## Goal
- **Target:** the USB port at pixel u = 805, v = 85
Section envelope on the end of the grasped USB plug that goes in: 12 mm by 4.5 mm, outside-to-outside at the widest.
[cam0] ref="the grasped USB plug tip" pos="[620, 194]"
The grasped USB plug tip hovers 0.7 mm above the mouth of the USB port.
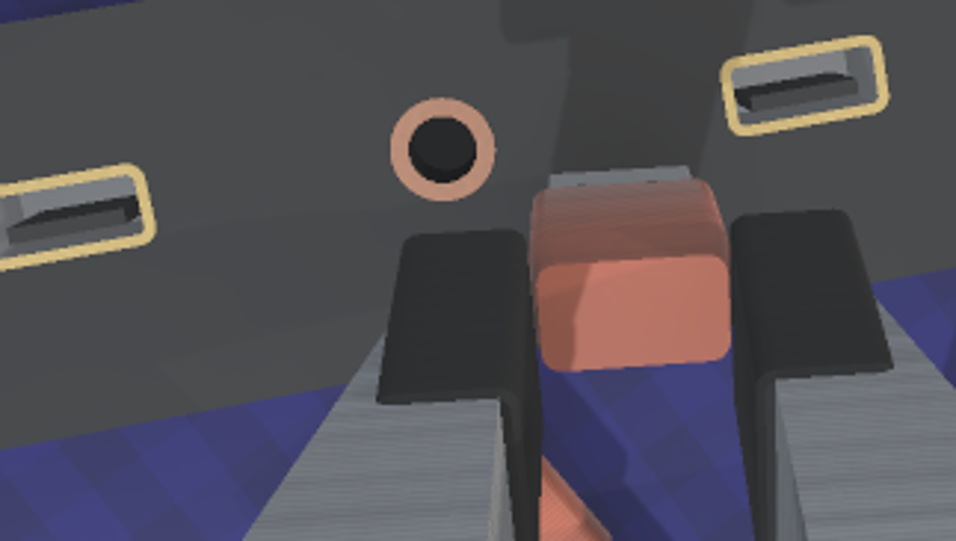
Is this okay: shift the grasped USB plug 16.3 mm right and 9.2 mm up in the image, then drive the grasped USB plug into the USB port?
Not yet. Tilt the grasped USB plug's tail end 2.8° right and 7.4° up in the image, pivoting on its tip. Twist it 6.1° counterclockwise, as seen from its tail end. Then make that move, and guide it straight in.
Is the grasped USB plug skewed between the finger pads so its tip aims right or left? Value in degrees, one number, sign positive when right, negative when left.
-1.0
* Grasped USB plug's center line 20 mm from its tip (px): [628, 261]
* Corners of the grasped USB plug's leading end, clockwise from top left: [548, 173], [688, 165], [690, 215], [552, 224]
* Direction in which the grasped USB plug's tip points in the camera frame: [-0.09, -0.27, 0.96]
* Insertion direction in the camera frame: [-0.14, -0.14, 0.98]
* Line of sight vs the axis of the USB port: 11.2°
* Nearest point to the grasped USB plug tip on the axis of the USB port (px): [806, 86]
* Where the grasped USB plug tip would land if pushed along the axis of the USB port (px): [619, 193]
